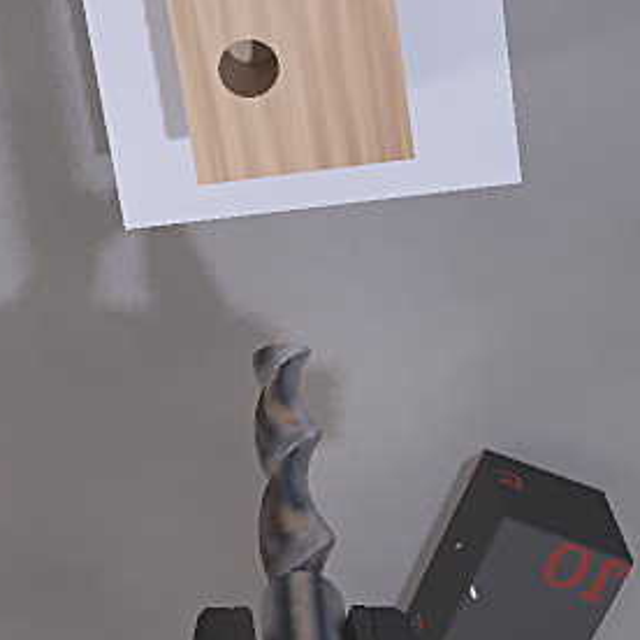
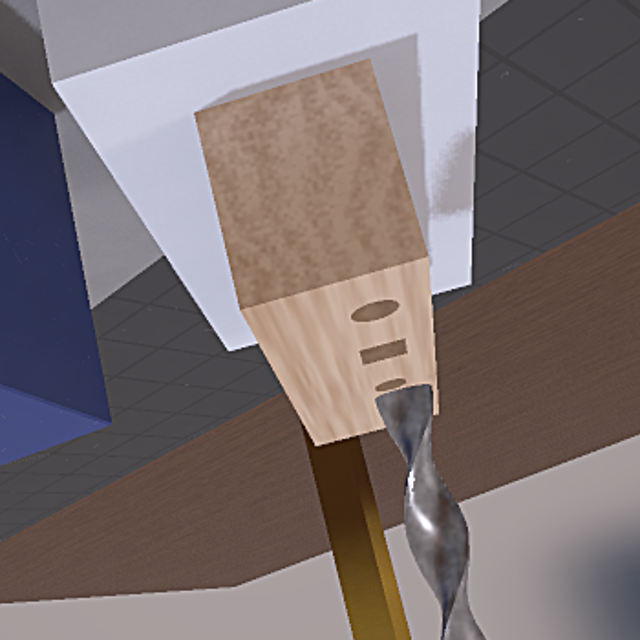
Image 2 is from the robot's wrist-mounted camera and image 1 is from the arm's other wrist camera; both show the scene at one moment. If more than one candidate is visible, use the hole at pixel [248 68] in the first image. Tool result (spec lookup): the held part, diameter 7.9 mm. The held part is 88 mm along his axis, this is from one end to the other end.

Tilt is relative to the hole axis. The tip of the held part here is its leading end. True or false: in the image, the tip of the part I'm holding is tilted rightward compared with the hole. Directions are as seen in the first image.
False

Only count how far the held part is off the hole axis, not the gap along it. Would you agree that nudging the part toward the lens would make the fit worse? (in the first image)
No

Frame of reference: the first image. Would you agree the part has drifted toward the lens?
No

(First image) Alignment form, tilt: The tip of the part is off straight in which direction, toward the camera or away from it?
The tip is off straight by 3° toward the camera.

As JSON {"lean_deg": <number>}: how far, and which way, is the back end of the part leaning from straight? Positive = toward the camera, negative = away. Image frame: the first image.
{"lean_deg": -3}

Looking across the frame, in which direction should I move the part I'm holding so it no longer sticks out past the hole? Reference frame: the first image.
To the left.
